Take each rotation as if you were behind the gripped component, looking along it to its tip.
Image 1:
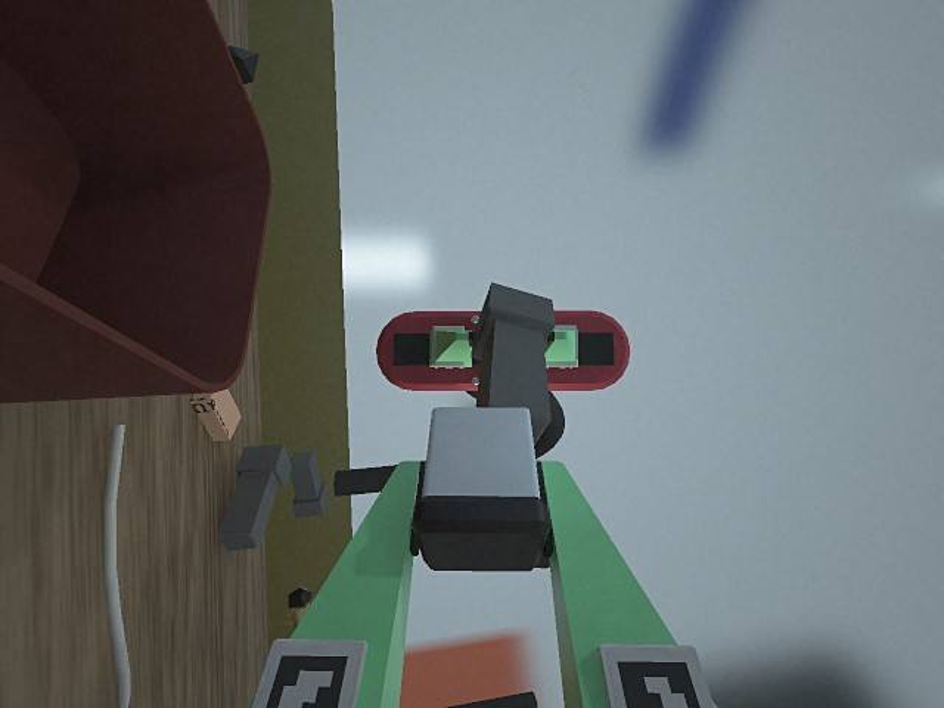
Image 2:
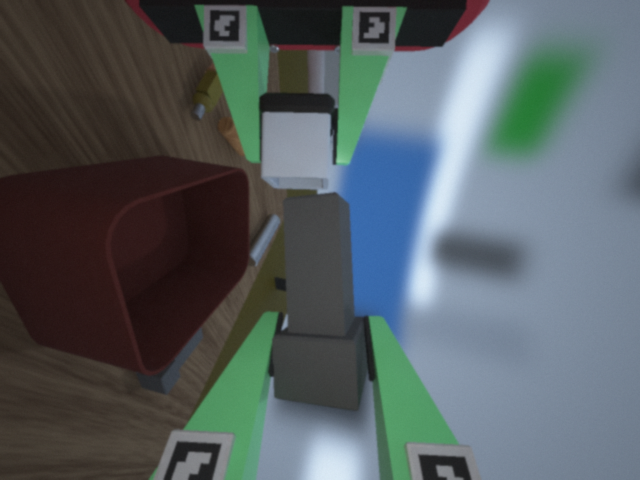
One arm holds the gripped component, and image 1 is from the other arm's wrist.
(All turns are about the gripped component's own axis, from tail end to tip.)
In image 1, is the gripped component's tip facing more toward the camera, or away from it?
toward
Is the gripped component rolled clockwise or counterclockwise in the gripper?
counterclockwise
